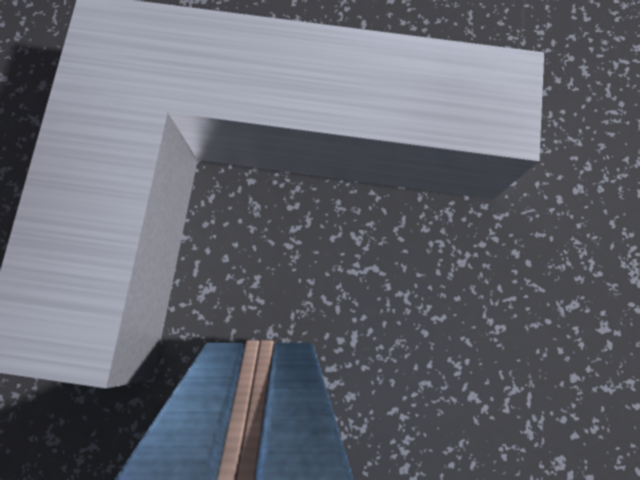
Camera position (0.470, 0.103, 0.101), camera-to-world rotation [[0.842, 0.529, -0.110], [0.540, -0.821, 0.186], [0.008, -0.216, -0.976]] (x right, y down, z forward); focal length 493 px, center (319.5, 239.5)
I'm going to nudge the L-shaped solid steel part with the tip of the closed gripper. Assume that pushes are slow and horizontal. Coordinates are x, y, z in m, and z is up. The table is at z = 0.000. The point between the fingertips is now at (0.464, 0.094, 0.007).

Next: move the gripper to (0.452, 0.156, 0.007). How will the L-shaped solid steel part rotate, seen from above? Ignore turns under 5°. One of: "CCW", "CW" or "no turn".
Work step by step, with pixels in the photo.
The push goes from (261, 373) to (381, 85).
In the photo, it goes mostly up.
The center of mass is at (235, 152). Projected to the push's height, it's at (238, 160).
The push's line passes right of the center of mass.
Pushing up, right of the center of mass, turns it counterclockwise.
Answer: CCW
